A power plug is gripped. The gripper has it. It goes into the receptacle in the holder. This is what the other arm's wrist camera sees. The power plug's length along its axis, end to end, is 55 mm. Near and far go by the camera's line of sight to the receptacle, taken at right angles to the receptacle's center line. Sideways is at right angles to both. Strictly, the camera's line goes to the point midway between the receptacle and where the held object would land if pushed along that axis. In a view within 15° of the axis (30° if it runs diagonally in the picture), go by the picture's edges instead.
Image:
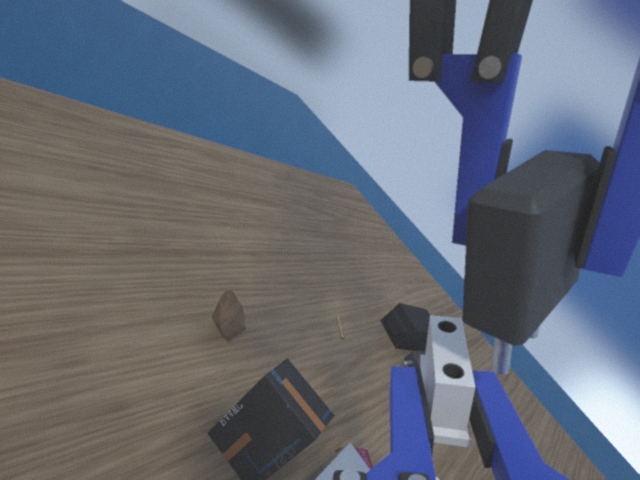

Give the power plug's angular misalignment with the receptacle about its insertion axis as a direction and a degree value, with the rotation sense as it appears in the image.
clockwise 36.7 deg

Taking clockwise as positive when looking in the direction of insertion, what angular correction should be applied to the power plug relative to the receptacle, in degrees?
-36.7°

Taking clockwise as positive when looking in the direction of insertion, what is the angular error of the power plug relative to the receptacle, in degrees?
36.7°

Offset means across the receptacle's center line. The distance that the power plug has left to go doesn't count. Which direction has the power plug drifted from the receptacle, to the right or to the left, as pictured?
It has drifted to the right.

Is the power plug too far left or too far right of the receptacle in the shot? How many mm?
Right, 17.5 mm

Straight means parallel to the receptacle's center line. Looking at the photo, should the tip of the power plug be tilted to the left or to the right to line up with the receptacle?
To the left.

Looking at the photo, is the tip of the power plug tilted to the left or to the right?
To the right.

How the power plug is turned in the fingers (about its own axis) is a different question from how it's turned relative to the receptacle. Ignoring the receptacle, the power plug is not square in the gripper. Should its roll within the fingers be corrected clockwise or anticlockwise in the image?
Anticlockwise

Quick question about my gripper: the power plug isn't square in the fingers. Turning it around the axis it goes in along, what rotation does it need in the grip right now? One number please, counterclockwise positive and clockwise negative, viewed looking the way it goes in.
17.9°
